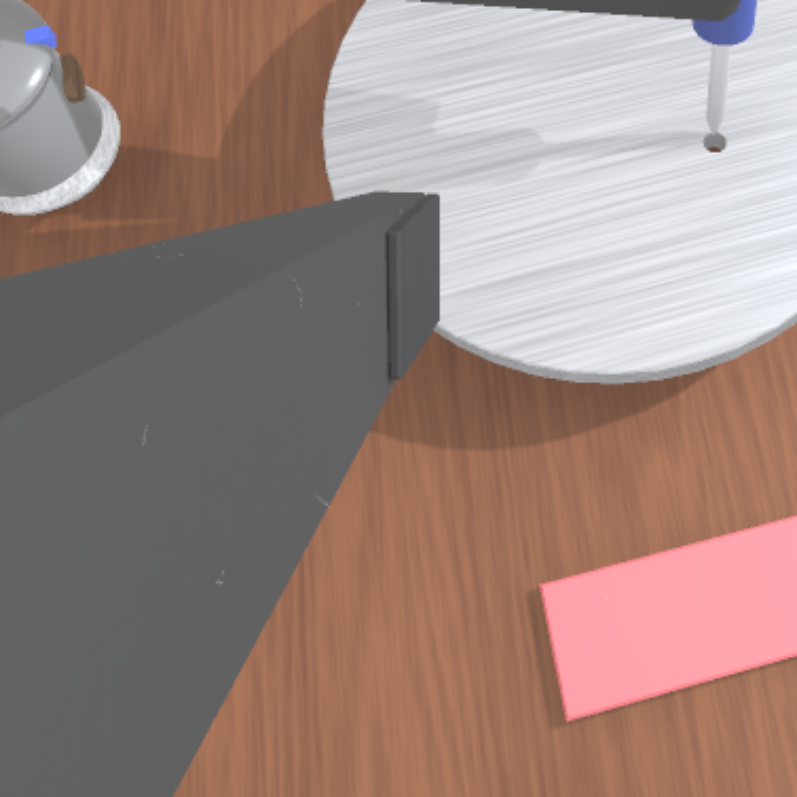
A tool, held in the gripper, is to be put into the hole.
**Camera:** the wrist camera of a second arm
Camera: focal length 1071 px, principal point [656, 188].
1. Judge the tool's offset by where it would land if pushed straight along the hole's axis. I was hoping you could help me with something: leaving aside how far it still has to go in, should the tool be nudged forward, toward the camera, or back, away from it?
forward
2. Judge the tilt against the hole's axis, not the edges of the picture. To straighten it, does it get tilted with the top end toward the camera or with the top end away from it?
Top toward
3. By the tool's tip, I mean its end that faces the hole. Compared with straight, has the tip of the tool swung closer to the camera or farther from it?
closer
